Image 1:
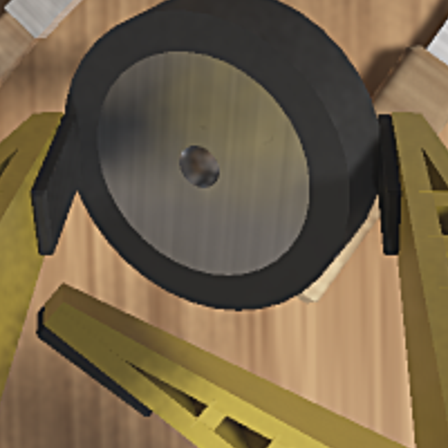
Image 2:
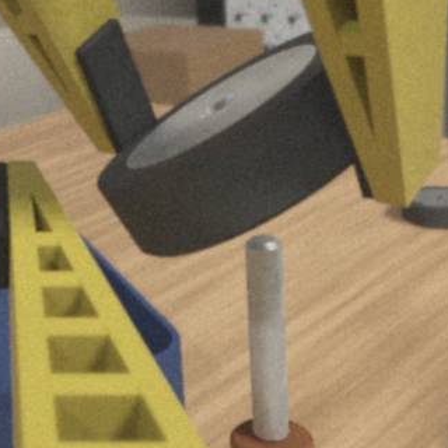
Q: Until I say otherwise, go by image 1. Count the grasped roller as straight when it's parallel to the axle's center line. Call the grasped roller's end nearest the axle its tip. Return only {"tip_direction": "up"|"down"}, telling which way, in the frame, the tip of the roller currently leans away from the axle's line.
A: {"tip_direction": "up"}
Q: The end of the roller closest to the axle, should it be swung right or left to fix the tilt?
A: It should be swung left.
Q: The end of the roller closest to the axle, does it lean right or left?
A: It leans right.
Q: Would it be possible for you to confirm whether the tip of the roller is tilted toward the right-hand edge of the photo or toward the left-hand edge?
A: It is tilted toward the right-hand edge.
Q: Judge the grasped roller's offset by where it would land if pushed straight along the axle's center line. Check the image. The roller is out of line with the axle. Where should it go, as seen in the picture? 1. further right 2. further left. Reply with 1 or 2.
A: 2
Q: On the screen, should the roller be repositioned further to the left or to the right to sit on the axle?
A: It should be repositioned further to the left.
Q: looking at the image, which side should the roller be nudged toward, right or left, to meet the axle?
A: left
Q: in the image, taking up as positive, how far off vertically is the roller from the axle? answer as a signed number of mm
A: -2 mm
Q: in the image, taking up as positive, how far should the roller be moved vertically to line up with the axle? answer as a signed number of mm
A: +2 mm
